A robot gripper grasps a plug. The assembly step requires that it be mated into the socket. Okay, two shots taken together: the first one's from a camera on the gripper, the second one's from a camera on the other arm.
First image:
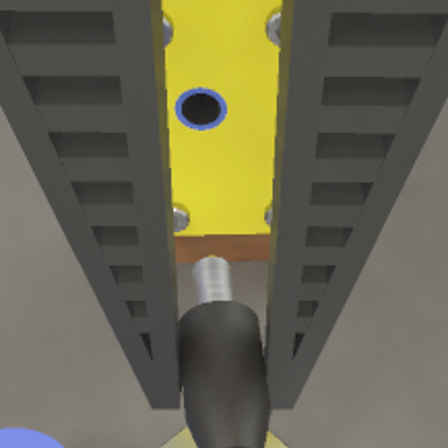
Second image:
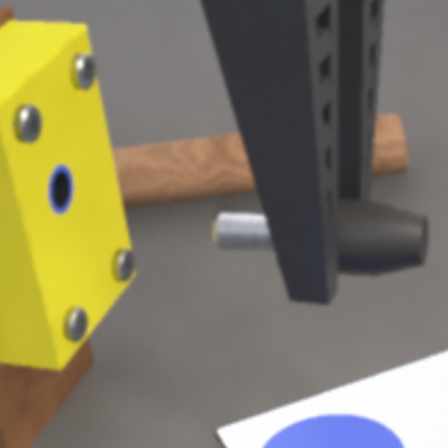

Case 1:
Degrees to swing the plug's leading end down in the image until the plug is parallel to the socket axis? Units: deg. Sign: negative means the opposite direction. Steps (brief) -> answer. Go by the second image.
Leading end at (216, 230)
30 mm back along its center line: (407, 240)
If it were straight, that would be at (402, 248)
The difference has a component of 8.4 px up in the image
At about 6.73 px/mm, that's 8.4 / 6.73 = 1.2 mm
Its tail end leans asin(1.2 / 30) = 2° that way, so its leading end points down in the image
Answer: -2

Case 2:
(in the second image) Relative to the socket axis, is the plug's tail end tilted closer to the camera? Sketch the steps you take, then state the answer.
If it were straight, the plug would be seen about 67° from end-on
It's seen about 72° from end-on
Its tail end leans 72 - 67 = 5° farther from the camera, so its leading end points closer to the camera
Answer: no

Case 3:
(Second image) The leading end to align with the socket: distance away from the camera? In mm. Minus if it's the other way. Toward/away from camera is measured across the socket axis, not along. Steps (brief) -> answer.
The second image: leading end at (216, 230), socket at (60, 189)
The first image: leading end at (210, 265), socket at (201, 109)
Let g be the gap along the axis, d the offset away from the second image's camera, and s the offset downward in the second image
s ≈ 4.2 mm
In the second image it looks 24.0 mm out along the axis: 0.87 g + 0.49 d - 0.01 s = 24.0
In the first image it looks 1.7 mm across the axis (right is positive): 0.88 d - 0.47 s = 1.7
Solving: g = 25.3 mm, d = 4.2 mm
Answer: -4.2

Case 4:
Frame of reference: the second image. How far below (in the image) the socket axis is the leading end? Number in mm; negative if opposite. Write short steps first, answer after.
Leading end at (216, 230), socket at (60, 189)
Gap along the axis ≈ 25.1 mm
Pushed straight in, it lands at (71, 217)
Its miss has a component of 26.9 px down in the image
Scale that way ≈ 6.33 px/mm
Offset = 26.9 / 6.33 = 4.2 mm
Answer: 4.2
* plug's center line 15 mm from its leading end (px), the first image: (220, 350)
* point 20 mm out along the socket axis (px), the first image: (199, 209)
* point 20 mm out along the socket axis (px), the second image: (177, 199)
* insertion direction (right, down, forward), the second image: [-0.95, -0.12, 0.30]
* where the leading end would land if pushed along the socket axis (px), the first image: (211, 139)

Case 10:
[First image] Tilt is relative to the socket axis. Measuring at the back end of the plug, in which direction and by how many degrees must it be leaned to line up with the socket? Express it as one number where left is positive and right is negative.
+6°

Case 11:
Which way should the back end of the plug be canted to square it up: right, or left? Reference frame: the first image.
It should be canted left.
